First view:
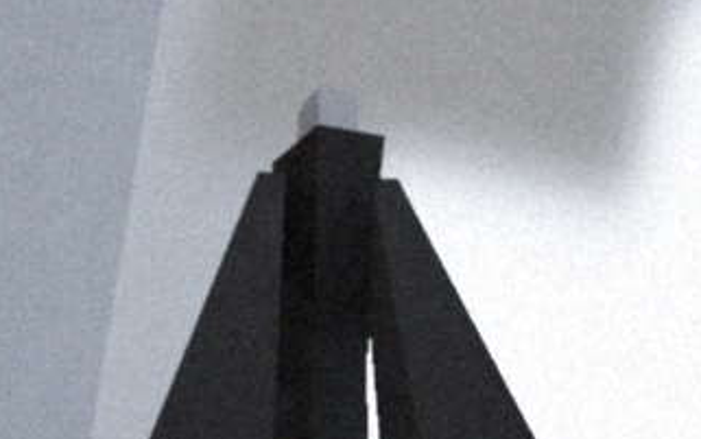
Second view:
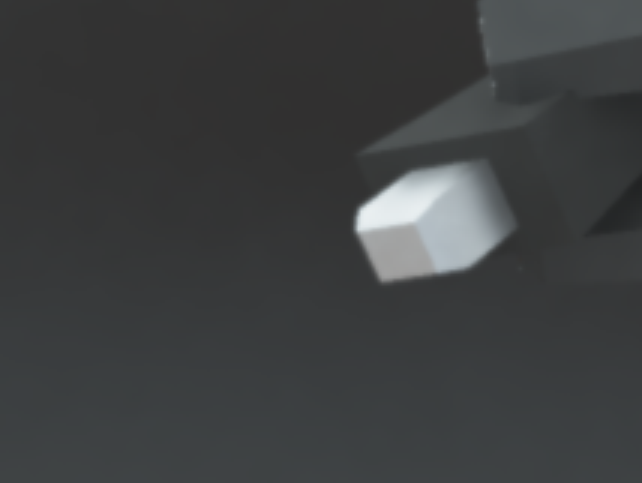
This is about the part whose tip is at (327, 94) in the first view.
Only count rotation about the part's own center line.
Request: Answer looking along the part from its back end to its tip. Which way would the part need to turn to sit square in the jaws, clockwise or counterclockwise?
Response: counterclockwise

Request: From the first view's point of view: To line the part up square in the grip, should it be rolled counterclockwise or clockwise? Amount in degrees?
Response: 20° counterclockwise

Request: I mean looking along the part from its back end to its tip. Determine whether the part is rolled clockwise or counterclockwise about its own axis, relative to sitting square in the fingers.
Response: clockwise
